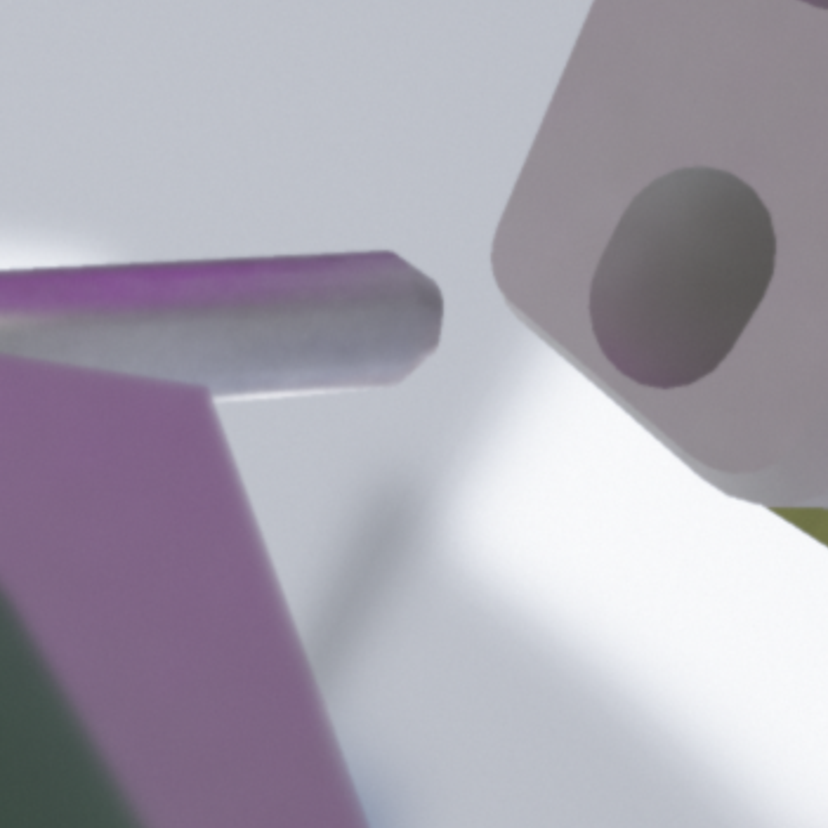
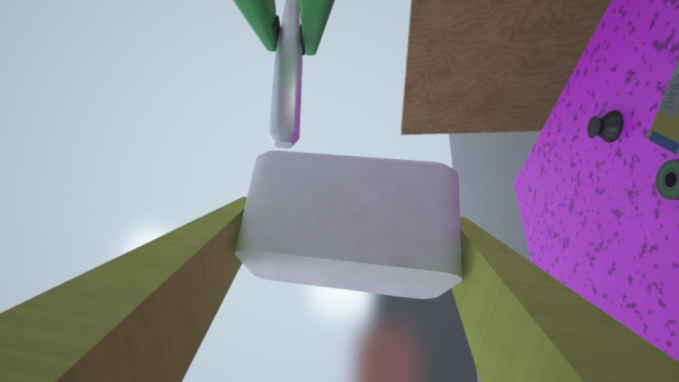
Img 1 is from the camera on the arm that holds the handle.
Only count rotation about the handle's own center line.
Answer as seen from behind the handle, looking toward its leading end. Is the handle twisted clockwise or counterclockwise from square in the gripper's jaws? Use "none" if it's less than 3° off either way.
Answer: Counterclockwise
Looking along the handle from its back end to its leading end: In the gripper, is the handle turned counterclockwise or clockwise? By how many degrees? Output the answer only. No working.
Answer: Counterclockwise, 14°
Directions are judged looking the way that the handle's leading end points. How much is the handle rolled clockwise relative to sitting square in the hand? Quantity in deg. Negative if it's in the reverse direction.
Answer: -14
